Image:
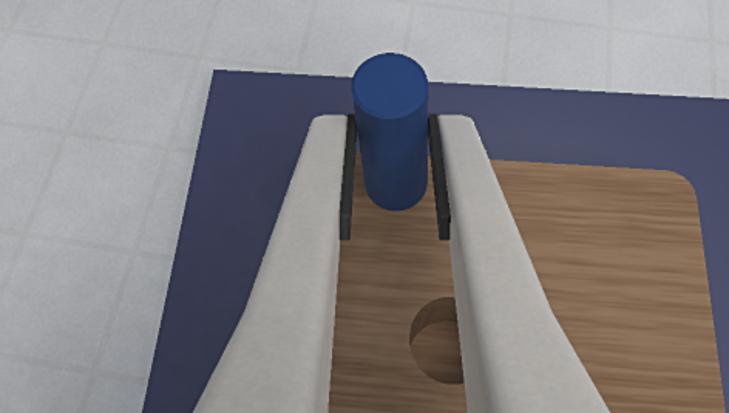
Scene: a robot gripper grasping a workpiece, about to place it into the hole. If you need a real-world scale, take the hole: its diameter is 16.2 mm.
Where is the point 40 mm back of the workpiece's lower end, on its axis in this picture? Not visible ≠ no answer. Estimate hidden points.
(389, 83)
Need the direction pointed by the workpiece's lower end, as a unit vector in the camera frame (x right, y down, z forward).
[0.04, 0.56, 0.83]
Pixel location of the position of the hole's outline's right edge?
(494, 344)
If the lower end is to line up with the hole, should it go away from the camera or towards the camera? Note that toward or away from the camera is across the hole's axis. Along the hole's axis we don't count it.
Towards
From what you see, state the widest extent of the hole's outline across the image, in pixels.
89 px
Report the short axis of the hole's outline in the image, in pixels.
84 px
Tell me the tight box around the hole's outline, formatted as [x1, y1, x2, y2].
[409, 296, 494, 384]
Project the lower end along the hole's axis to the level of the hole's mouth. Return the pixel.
(396, 183)
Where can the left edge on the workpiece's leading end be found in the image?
(367, 180)
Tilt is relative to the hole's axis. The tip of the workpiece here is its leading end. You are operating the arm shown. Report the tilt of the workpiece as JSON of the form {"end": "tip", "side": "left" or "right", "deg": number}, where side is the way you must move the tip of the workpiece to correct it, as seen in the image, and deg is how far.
{"end": "tip", "side": "left", "deg": 2}
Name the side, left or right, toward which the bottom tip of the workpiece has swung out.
right
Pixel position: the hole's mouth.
(451, 339)
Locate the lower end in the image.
(396, 182)
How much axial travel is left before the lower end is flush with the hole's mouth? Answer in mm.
Hard to tell when looking along the axis: about 0 to 8 mm. A look from the side would settle it.
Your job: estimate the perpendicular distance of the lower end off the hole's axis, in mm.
33.4 mm
